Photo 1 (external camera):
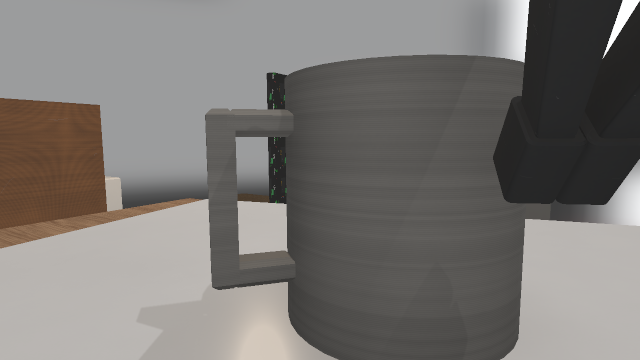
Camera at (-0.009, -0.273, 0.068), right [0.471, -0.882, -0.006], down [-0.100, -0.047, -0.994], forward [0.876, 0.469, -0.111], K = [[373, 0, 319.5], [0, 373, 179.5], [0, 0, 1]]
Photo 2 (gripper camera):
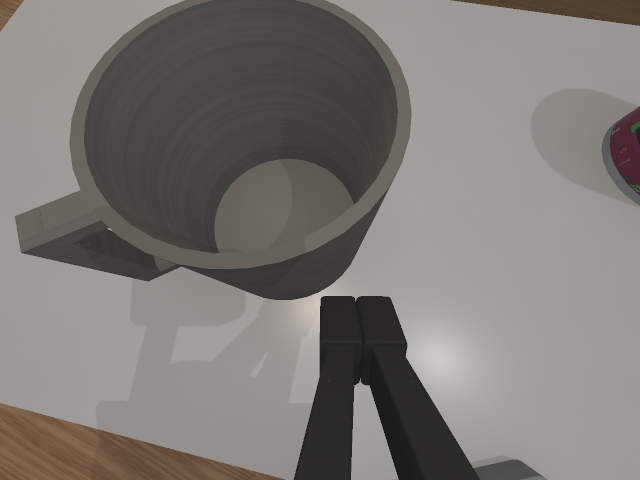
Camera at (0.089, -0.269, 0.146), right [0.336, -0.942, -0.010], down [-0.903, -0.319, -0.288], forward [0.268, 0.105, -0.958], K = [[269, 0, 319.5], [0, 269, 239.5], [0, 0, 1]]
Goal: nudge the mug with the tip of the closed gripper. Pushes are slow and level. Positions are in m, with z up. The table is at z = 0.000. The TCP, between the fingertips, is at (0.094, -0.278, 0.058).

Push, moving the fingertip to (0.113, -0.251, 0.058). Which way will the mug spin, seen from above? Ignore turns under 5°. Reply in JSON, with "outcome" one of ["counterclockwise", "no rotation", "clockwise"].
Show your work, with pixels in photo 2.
The push goes from (354, 315) to (296, 234).
In photo 2, it goes mostly up.
The center of mass is at (263, 199). Projected to the push's height, it's at (251, 174).
The push's line passes through the center of mass.
Pushing up, through the center of mass, slides it with almost no turn.
Answer: {"outcome": "no rotation"}

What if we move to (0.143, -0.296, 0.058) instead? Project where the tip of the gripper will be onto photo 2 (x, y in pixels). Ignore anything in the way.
(444, 198)

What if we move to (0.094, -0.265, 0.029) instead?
(317, 306)

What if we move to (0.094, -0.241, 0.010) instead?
(273, 292)
